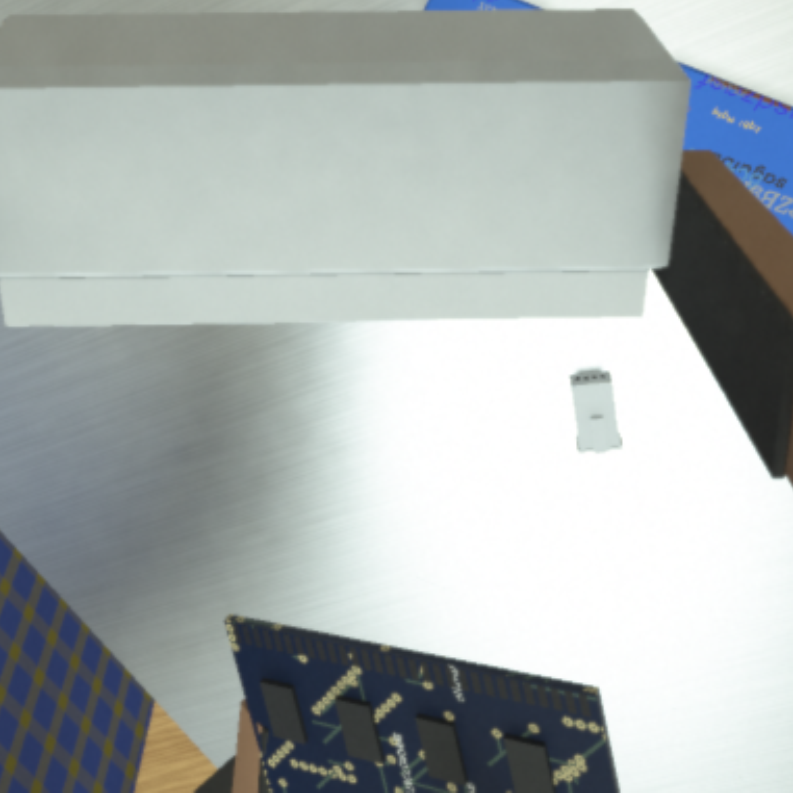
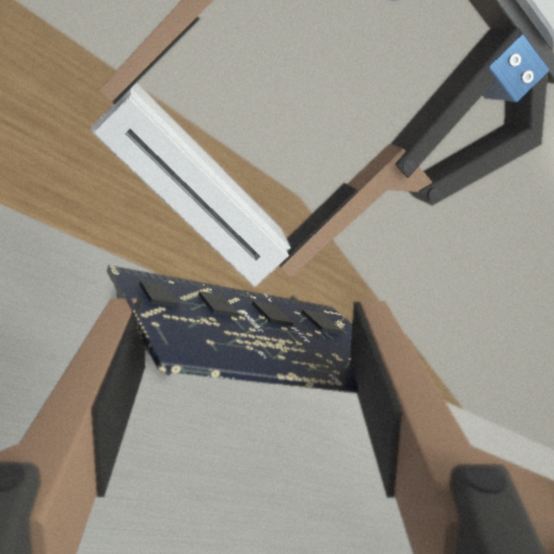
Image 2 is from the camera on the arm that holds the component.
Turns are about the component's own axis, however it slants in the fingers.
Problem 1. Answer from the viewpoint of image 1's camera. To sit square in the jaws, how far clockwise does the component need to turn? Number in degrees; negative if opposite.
18.9

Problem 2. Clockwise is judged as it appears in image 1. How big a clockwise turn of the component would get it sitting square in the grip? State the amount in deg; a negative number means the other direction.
18.9

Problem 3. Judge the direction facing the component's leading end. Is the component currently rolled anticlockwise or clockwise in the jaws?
anticlockwise

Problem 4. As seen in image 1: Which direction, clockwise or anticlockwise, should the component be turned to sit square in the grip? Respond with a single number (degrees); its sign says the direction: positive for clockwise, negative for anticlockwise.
18.9
